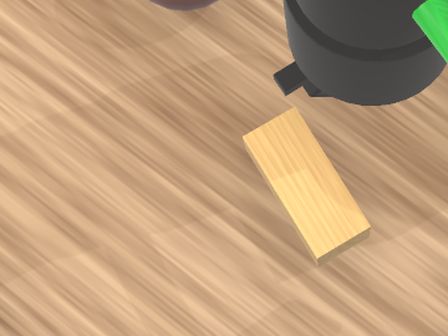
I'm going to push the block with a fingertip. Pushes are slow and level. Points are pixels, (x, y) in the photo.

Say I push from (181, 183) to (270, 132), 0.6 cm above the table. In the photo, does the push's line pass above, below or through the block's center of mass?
Above it

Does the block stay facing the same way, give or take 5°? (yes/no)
no
